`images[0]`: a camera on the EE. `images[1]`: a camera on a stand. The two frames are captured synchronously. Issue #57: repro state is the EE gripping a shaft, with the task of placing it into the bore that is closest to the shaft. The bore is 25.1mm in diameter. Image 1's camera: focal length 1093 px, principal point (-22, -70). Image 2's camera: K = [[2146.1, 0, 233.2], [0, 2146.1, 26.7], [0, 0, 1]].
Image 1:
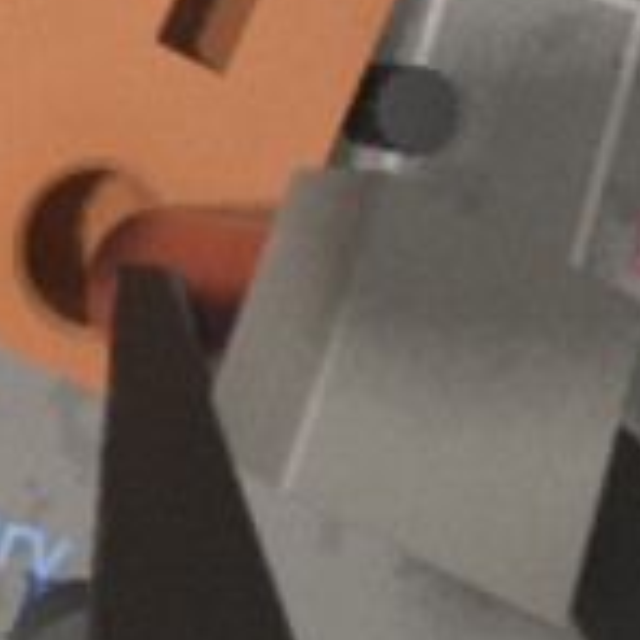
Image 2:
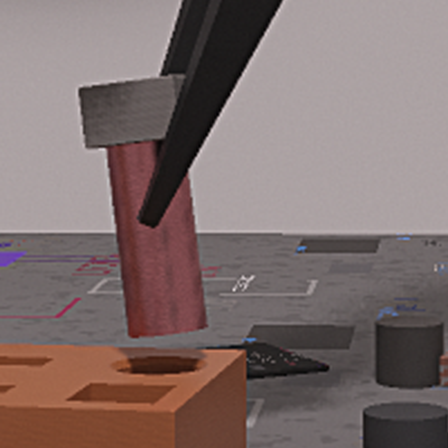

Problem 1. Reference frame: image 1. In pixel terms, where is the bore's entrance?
(102, 250)

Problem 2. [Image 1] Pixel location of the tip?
(159, 288)

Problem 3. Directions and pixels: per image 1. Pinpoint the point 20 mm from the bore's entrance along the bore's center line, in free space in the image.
(134, 276)

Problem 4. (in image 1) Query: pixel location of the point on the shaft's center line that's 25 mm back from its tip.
(231, 312)

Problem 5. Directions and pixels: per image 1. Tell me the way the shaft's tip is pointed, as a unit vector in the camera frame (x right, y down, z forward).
[-0.22, 0.19, 0.96]

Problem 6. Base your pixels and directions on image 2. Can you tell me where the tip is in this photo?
(168, 331)

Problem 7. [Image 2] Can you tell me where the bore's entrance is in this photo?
(158, 365)

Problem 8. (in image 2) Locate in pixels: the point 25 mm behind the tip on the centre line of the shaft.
(157, 246)

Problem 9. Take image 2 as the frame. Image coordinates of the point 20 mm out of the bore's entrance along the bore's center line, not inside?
(158, 296)

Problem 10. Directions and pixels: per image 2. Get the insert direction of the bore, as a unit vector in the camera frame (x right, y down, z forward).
[0.01, 1.00, 0.03]

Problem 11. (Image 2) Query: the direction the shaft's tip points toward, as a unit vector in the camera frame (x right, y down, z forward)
[0.12, 0.99, -0.06]

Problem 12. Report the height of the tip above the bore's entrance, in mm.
8.5

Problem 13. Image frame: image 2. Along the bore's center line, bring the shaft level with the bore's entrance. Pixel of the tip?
(168, 360)

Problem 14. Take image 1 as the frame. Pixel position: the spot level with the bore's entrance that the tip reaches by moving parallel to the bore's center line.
(145, 277)

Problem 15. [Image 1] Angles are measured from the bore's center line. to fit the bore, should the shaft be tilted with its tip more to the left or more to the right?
right

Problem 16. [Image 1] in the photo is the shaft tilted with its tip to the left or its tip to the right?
left

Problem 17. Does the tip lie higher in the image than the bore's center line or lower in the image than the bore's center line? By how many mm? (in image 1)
4.3 mm lower

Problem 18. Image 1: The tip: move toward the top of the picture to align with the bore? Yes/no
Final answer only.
Yes

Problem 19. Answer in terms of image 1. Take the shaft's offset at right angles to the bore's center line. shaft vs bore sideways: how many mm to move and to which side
6.8 mm, left

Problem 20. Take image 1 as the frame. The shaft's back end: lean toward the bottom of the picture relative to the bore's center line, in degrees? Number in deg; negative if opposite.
-5

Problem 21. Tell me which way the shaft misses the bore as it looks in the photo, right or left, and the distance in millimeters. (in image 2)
Right, 2.8 millimeters

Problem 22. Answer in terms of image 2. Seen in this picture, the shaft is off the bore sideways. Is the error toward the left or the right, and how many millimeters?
Toward the right, 2.8 mm
